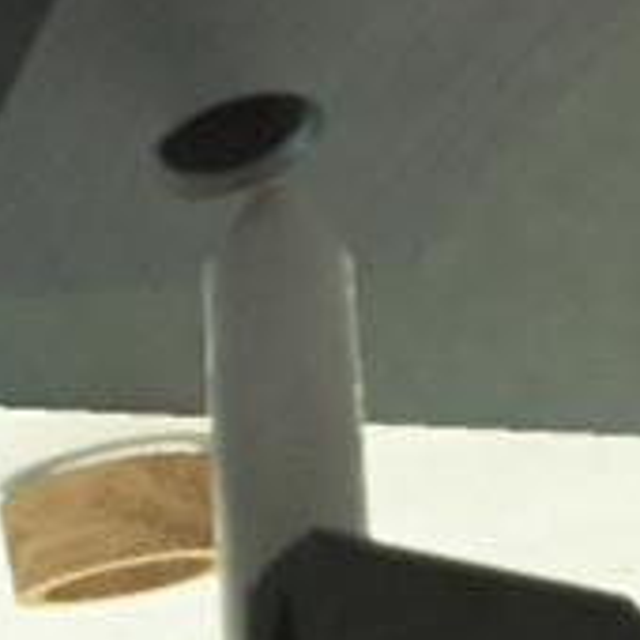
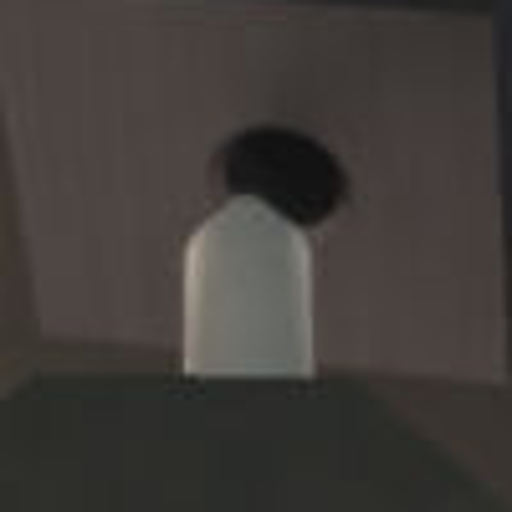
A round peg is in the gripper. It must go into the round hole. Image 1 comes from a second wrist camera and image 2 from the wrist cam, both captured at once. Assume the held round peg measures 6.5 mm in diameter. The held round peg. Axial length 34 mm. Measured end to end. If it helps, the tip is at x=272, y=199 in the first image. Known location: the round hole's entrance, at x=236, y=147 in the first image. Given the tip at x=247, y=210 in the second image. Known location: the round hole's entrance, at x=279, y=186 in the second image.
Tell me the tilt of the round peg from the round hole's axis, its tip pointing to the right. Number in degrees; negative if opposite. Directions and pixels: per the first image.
+11.0

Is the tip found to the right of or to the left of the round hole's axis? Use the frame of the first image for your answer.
right

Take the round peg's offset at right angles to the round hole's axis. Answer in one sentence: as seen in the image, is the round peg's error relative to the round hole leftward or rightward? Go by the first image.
Its error is rightward.

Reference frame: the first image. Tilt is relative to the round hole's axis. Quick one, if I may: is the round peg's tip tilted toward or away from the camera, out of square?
Away

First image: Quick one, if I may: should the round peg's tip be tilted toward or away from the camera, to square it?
Toward

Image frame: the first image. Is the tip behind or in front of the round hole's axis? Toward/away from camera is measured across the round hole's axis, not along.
behind

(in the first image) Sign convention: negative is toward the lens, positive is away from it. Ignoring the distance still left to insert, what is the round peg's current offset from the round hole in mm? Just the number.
0.8
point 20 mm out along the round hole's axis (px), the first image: x=360, y=561
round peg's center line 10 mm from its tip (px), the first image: x=284, y=393
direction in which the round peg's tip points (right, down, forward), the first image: [-0.01, -0.93, 0.36]
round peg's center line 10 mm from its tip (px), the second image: x=249, y=337
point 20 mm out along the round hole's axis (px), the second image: x=178, y=433
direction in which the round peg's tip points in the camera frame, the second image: [0.00, -0.55, 0.84]
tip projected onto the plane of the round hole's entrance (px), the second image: x=258, y=182
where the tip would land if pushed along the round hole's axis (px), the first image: x=257, y=149
